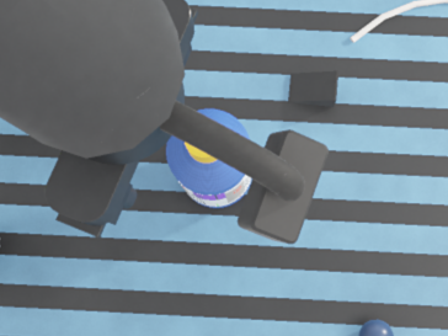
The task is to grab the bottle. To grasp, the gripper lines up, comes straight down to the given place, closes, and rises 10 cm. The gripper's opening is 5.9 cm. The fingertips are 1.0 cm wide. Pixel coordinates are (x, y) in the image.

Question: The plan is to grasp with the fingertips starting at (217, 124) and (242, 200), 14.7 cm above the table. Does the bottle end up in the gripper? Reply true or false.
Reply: false
